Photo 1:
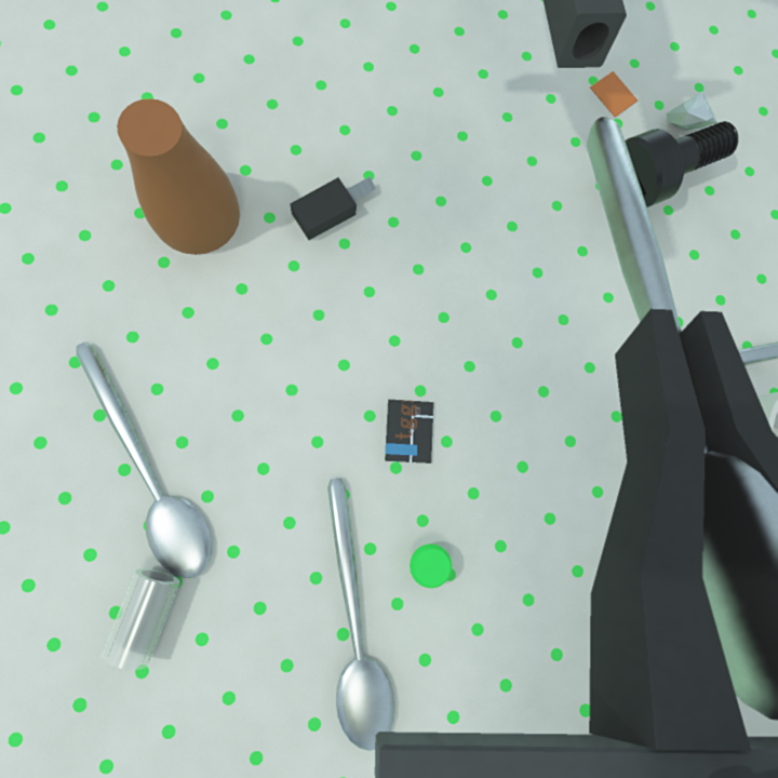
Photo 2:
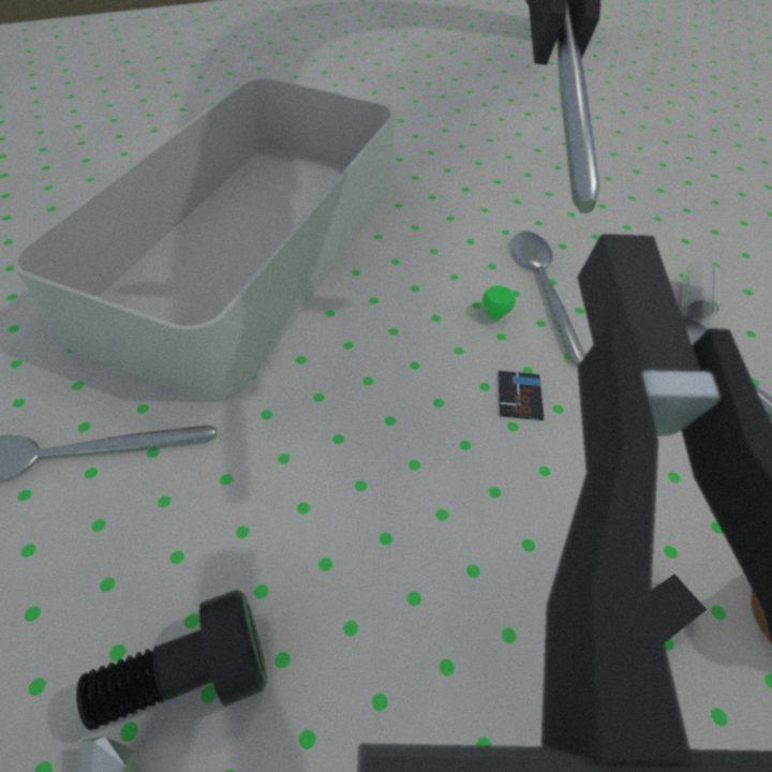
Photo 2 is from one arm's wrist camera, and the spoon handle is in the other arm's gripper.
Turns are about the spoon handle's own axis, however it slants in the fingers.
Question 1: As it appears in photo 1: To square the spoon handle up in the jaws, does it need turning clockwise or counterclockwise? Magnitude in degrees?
11.1° counterclockwise
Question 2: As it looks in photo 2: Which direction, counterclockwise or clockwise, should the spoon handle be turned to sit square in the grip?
clockwise
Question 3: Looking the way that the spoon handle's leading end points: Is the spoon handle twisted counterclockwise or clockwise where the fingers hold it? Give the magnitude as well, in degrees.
11.1° clockwise
